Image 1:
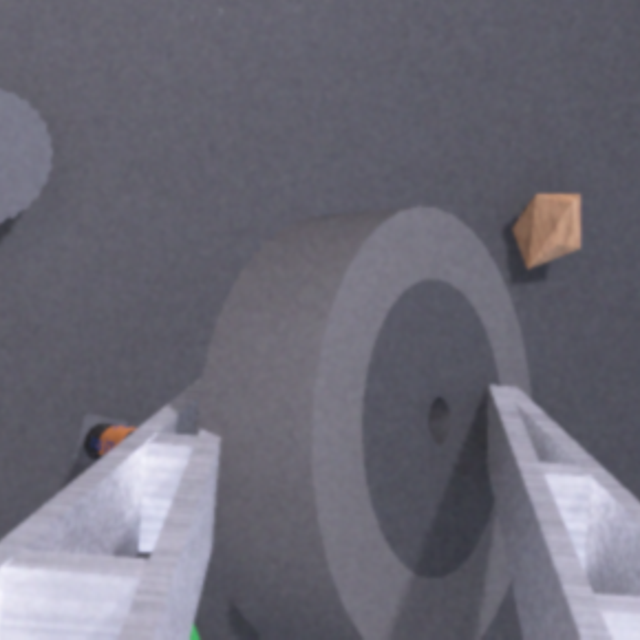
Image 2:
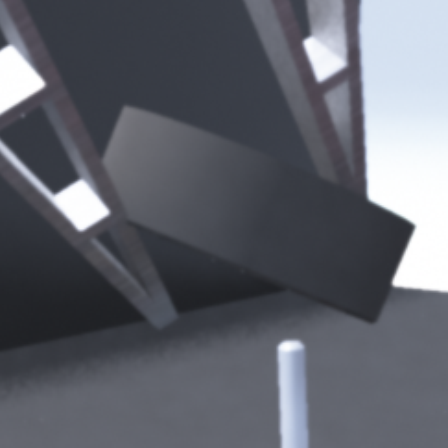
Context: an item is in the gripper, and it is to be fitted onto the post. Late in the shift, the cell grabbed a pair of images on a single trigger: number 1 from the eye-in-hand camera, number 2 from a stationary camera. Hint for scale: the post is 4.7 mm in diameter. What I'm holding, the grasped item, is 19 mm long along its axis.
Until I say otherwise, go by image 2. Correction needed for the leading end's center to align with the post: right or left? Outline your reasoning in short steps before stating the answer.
Leading end at (228, 265), post at (291, 342)
Gap along the axis ≈ 13.6 mm
Pushed straight on, it lands at (231, 338)
Its miss has a component of 59.1 px left
Scale that way ≈ 5.45 px/mm
Offset = 59.1 / 5.45 = 10.8 mm
Answer: Right

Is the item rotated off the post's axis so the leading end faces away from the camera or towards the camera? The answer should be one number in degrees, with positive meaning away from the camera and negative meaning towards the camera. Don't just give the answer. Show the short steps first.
If it were straight, the item would be seen about 82° from end-on
It's seen about 90° from end-on
Its rear end leans 90 - 82 = 8° away from the camera, so its leading end points towards the camera
Answer: -8

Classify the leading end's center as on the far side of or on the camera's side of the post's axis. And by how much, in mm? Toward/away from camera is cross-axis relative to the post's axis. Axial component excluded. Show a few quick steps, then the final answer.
Image 2: leading end at (228, 265), post at (291, 342)
Image 1: leading end at (328, 416), post at (332, 484)
Let g be the gap along the axis, d the offset away from image 2's camera, and s the offset to the right in image 2
s ≈ -10.8 mm
In image 2 it looks 14.7 mm out along the axis: 0.98 g + 0.18 d = 14.7
In image 1 it looks -8.9 mm across the axis (down is positive): -0.99 d + 0.14 s = -8.9
Solving: g = 13.6 mm, d = 7.5 mm
Answer: 7.5 mm to the far side

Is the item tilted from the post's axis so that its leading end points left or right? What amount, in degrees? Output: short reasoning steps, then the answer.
Leading end at (228, 265)
10 mm back along its center line: (249, 215)
If it were straight, that would be at (226, 211)
The difference has a component of 23.1 px right
At about 5.45 px/mm, that's 23.1 / 5.45 = 4.2 mm
Its rear end leans asin(4.2 / 10) = 25° that way, so its leading end points left
Answer: 25° left
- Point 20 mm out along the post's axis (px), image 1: (395, 496)
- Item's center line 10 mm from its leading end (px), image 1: (383, 418)
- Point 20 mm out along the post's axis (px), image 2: (287, 233)
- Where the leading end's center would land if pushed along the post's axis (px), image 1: (289, 413)

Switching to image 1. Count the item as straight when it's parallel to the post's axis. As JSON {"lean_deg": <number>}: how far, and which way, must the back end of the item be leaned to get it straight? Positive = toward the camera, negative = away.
{"lean_deg": 26}

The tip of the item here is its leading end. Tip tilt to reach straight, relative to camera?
26° away from the camera.

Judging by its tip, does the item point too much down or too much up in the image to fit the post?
down
